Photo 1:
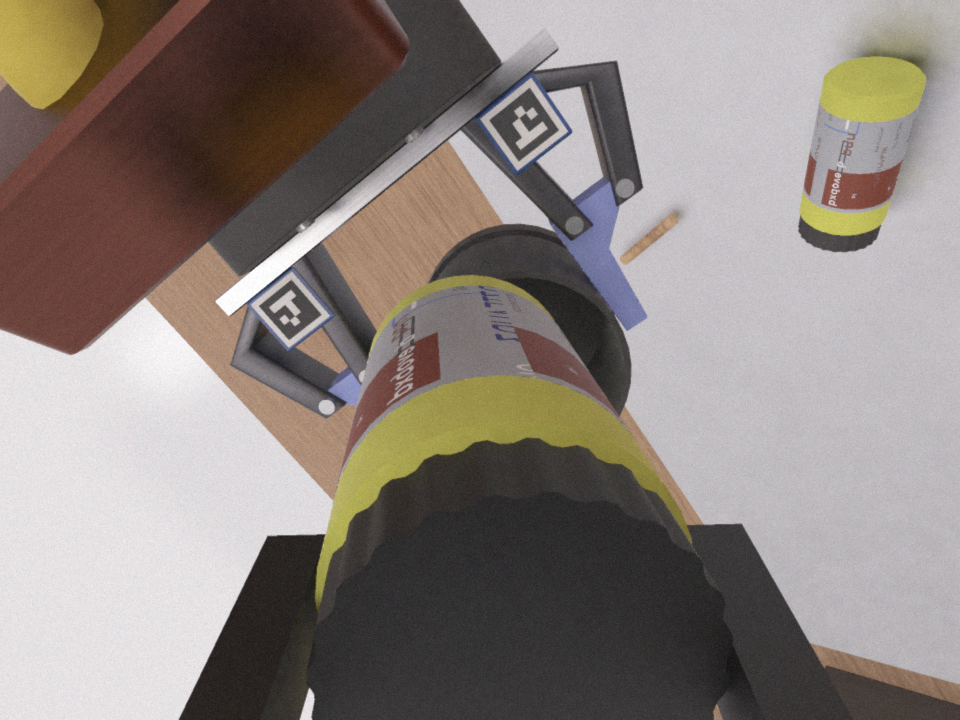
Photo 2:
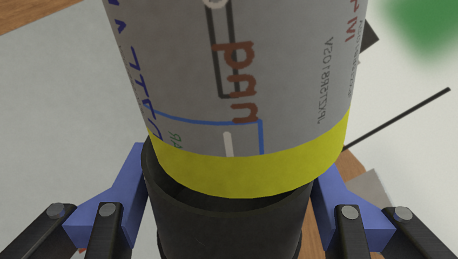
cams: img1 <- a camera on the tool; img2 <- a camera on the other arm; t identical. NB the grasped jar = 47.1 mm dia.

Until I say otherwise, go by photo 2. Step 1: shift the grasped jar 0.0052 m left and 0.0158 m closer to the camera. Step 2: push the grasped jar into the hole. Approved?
Not yet. That move goes the wrong way. Swing the grasped jar's rear end 6° right, pivoting on its leading end. Shift the grasped jar 0.0052 m left and 0.0158 m farther from the camera. Then guide it straight in.
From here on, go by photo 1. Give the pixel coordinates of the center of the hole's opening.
x=521, y=378
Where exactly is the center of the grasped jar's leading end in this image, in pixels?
x=468, y=371
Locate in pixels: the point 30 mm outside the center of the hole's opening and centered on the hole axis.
x=526, y=431
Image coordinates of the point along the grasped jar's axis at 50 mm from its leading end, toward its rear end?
x=486, y=469
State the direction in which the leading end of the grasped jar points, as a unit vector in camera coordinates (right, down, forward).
[-0.08, -0.32, 0.94]
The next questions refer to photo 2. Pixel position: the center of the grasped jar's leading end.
x=247, y=131
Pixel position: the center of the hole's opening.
x=229, y=145
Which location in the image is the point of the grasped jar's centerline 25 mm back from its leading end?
x=238, y=36
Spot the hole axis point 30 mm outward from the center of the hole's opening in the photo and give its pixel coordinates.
x=229, y=62
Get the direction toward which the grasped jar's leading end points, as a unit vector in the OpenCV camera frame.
[0.11, 0.80, 0.59]
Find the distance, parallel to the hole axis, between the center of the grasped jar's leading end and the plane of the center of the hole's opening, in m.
0.0180 m
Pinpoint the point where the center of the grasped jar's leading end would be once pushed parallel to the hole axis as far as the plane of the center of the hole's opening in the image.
x=244, y=179
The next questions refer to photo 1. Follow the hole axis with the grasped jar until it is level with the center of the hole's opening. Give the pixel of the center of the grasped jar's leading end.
x=470, y=344
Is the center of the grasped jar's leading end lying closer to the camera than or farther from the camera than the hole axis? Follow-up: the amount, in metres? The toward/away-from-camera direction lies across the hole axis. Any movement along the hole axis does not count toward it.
closer, 0.0101 m
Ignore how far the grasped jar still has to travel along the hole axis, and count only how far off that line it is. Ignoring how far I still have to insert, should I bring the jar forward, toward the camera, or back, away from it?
I should bring it back.
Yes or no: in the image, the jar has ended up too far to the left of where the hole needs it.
Yes
